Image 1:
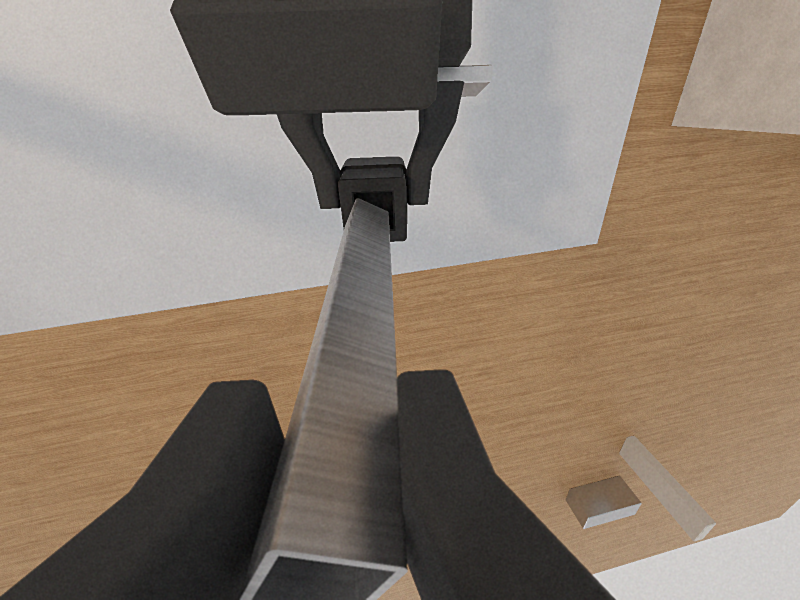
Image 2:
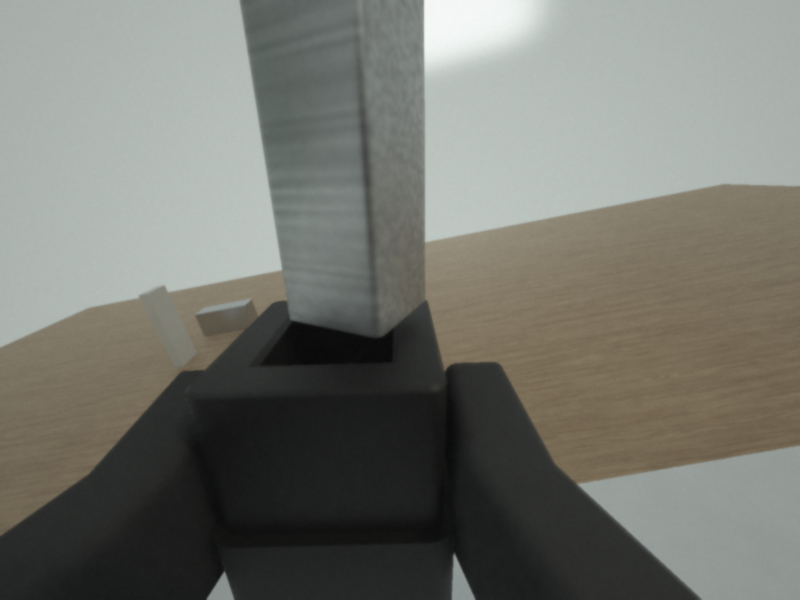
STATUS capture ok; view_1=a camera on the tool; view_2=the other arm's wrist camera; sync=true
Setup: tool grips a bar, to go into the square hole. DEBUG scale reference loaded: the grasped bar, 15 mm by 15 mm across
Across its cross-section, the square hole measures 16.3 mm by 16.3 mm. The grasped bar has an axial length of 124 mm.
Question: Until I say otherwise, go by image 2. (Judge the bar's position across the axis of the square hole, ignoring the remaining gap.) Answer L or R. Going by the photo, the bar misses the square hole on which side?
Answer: R

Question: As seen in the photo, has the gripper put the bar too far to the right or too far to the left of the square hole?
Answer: It has put it too far to the right.

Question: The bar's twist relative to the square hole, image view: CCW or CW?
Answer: CW

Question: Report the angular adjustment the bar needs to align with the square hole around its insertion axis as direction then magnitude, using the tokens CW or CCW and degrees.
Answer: CCW 27

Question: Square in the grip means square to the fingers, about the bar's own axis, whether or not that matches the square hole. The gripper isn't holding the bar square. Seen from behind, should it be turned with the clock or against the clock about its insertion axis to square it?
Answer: It should be turned against the clock.

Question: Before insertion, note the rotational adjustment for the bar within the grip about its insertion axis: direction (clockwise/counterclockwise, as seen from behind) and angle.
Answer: Counterclockwise, 27°

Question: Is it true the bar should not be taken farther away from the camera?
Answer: Yes
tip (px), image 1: (366, 220)
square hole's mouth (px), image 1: (374, 212)
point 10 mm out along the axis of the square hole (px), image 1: (373, 219)
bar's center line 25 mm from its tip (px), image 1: (363, 243)
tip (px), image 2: (361, 308)
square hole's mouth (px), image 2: (336, 331)
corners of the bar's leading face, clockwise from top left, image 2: (286, 318), (348, 287), (427, 298), (379, 338)
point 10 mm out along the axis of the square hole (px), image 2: (328, 263)
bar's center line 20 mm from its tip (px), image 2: (350, 162)
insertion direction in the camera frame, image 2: [0.03, 0.94, 0.35]
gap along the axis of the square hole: 2.4 mm
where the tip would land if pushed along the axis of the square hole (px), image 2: (362, 322)
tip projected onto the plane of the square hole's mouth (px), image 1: (366, 218)
